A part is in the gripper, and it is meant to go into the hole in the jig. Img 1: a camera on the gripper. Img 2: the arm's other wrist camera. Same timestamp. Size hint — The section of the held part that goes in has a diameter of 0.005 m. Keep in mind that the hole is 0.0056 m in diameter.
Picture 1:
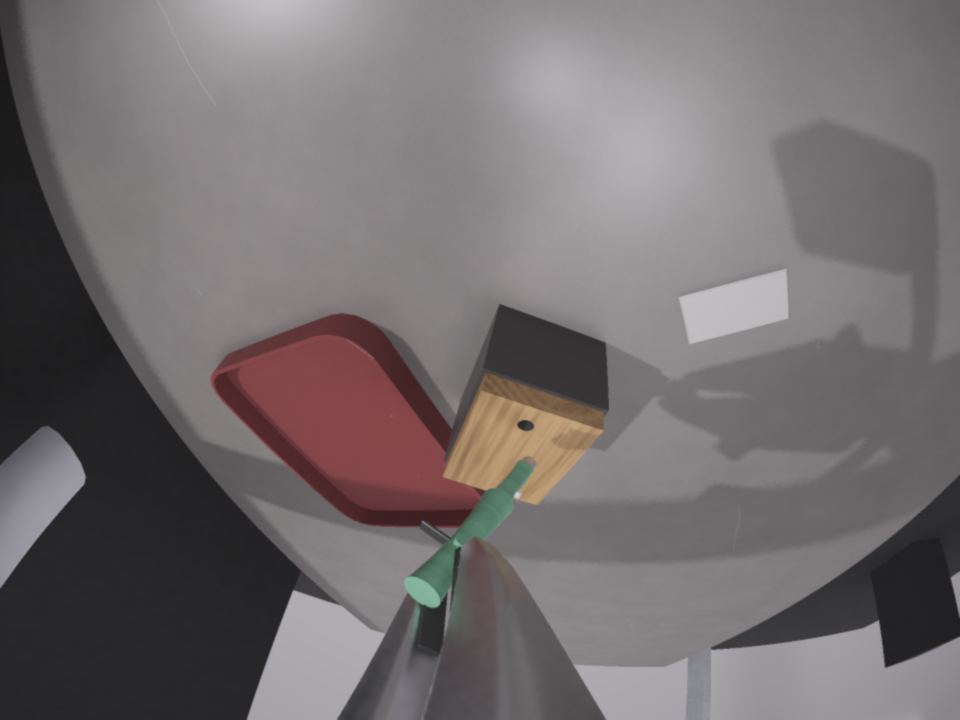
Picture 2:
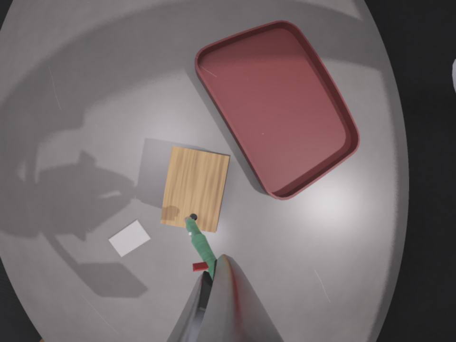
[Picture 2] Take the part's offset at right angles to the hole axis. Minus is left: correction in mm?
3.4 mm

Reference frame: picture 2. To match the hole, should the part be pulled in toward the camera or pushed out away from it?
Pushed out

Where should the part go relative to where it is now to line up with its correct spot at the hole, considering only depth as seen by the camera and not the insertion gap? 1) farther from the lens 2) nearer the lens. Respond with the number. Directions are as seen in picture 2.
1

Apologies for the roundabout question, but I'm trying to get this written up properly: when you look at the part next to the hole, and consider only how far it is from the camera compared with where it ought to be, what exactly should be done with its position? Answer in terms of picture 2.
Move it farther from the camera

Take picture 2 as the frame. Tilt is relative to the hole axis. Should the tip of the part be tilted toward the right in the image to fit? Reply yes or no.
yes

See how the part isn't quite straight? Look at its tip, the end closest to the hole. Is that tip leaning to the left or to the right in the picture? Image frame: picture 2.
Left

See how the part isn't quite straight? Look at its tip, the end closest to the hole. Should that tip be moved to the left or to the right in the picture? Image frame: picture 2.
Right

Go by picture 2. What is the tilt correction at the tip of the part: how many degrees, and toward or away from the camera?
13° away from the camera

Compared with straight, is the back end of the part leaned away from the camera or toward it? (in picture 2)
Away from the camera
